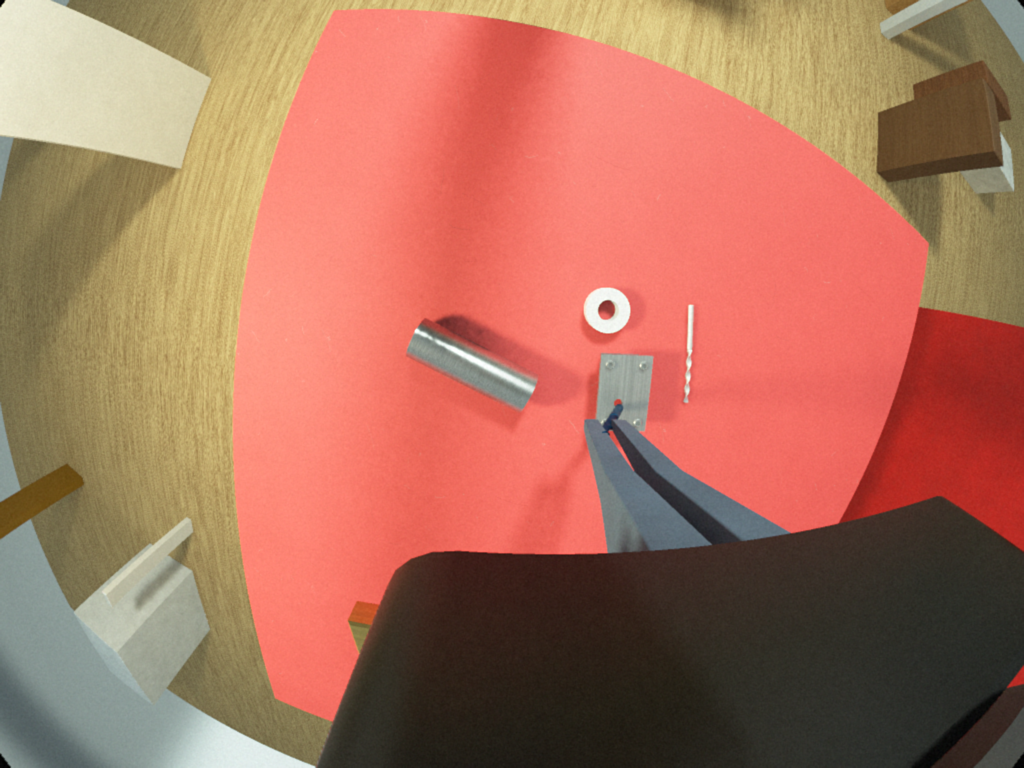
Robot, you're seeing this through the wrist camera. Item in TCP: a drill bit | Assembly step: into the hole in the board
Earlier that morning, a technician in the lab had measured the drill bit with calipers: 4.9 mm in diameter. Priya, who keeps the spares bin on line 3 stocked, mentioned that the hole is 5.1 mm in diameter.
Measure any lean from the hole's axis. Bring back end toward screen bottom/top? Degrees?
Toward screen bottom, 8°
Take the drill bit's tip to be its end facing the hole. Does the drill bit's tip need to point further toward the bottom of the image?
No
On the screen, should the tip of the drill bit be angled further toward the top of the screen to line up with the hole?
Yes
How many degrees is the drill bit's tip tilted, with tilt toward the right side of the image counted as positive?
20°
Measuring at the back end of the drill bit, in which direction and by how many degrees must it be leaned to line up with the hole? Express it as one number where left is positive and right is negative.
-20°
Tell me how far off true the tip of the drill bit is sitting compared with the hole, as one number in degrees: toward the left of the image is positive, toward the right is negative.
-20°
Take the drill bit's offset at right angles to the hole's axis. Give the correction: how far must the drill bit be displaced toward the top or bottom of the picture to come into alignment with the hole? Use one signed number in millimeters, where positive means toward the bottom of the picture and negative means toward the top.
-2.5 mm
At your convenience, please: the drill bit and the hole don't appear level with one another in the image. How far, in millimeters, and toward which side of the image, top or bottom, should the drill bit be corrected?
Toward the top, 2.5 mm
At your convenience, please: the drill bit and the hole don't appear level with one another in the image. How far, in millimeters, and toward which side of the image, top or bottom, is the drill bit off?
Toward the bottom, 2.5 mm
